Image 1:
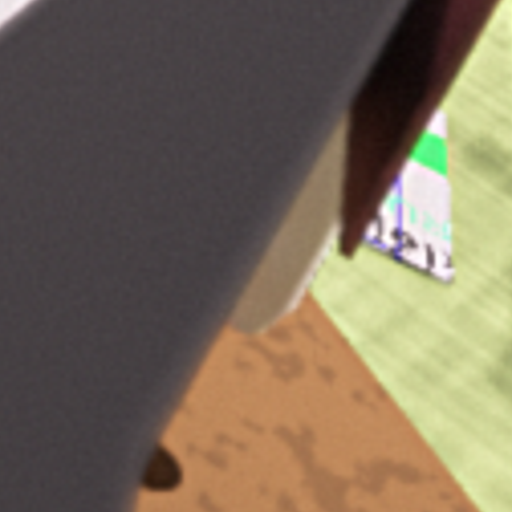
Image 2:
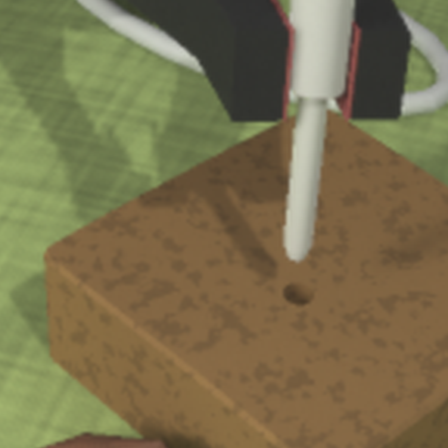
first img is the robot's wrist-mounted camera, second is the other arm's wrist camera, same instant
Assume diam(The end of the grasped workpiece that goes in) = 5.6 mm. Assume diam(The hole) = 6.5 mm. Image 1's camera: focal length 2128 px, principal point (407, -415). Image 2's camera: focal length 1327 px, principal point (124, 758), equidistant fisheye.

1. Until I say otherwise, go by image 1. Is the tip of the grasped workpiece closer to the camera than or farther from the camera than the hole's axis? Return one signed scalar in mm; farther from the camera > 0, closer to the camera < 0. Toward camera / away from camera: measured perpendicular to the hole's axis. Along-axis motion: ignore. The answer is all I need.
2.3
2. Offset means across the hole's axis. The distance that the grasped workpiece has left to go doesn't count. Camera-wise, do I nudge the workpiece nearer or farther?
nearer
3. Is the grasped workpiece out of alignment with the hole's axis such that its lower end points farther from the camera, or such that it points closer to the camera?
Farther
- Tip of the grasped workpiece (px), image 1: (244, 318)
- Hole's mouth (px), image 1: (143, 460)
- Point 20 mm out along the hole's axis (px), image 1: (266, 234)
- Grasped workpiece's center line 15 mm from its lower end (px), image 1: (333, 161)
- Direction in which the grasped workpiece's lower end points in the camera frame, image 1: [-0.45, 0.85, 0.28]
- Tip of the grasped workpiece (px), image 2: (296, 256)
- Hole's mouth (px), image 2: (298, 294)
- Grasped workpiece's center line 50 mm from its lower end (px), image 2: (320, 27)
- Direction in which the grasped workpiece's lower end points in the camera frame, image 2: [-0.01, 0.57, 0.82]
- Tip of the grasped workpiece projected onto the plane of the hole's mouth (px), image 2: (290, 300)
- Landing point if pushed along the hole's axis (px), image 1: (169, 456)
